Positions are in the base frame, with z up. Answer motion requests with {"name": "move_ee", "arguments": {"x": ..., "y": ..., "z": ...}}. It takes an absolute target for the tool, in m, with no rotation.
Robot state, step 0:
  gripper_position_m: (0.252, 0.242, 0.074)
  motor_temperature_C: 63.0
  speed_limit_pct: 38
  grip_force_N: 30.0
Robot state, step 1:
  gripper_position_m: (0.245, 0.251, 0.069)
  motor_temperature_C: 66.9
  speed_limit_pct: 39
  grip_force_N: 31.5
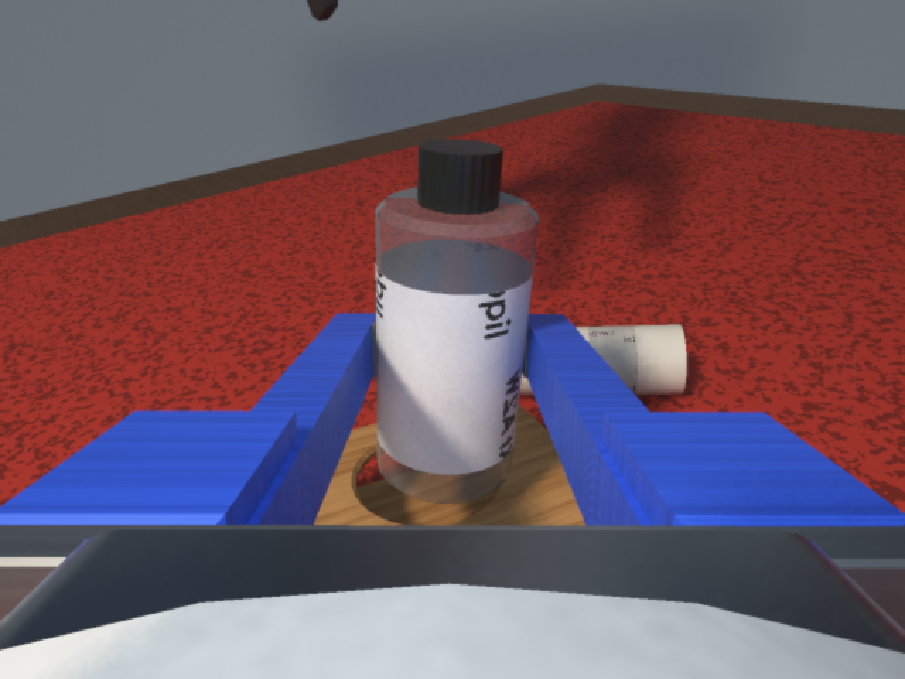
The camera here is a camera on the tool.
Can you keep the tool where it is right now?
{"name": "move_ee", "arguments": {"x": 0.245, "y": 0.251, "z": 0.069}}
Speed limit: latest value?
39%
